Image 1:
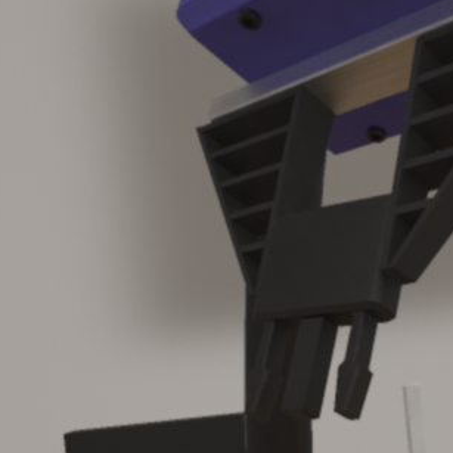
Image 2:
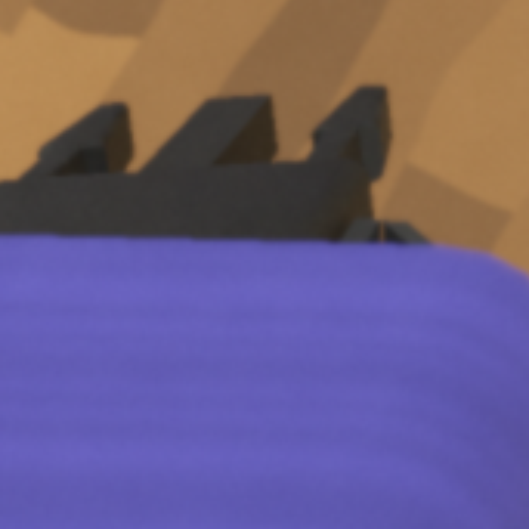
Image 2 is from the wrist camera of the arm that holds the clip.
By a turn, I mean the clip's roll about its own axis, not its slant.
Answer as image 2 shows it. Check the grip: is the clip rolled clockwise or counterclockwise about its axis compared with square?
counterclockwise
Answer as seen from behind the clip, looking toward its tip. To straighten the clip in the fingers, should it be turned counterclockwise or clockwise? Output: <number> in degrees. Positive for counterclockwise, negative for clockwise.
-5
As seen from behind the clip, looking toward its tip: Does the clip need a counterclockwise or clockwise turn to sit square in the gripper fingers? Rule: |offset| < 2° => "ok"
clockwise
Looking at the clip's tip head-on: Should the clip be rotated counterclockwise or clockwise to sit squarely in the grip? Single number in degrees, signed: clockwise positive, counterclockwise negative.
-5
